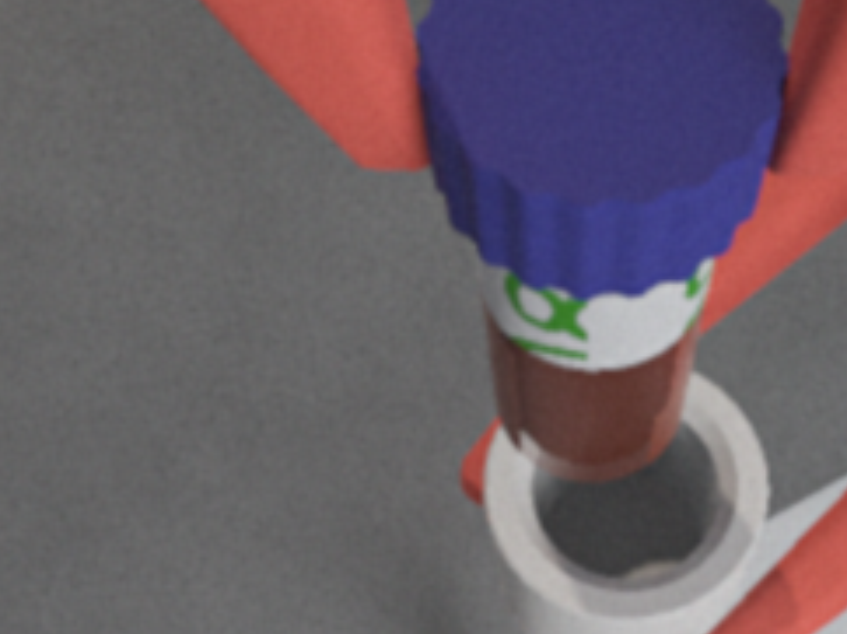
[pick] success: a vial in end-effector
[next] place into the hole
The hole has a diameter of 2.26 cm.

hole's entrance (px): [626, 481]
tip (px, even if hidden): [589, 395]
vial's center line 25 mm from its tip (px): [593, 289]
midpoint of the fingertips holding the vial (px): [599, 150]
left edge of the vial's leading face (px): [505, 390]
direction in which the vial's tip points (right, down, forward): [-0.02, 0.43, 0.90]
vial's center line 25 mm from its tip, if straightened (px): [592, 289]
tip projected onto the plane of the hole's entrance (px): [588, 433]
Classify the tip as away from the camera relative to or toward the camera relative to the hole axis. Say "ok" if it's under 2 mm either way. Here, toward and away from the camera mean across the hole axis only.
away
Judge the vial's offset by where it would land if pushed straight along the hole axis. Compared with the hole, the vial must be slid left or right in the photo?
Right
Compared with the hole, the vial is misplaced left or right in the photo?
Left
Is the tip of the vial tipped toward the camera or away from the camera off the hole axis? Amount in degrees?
0°
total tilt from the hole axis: 0°
